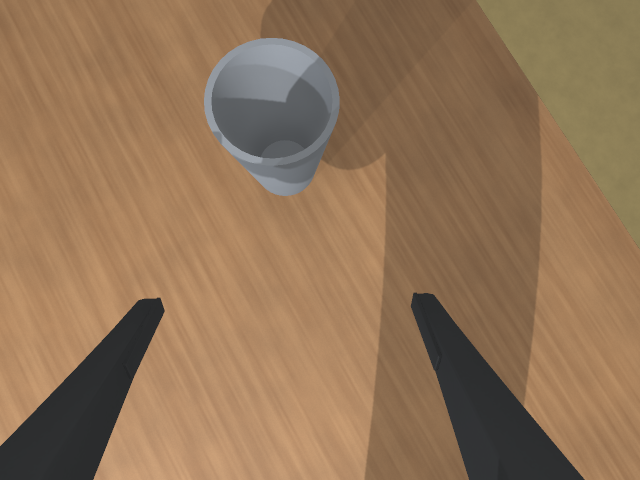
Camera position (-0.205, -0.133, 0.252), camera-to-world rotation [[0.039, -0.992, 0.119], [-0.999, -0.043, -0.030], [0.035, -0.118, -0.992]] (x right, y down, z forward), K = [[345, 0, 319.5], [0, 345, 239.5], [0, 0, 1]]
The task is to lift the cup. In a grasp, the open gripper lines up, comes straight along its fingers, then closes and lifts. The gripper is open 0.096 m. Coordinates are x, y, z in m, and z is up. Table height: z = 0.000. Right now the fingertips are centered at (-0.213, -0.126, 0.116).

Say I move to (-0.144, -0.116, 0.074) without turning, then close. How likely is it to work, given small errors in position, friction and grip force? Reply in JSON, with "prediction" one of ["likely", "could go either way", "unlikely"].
{"prediction": "unlikely"}
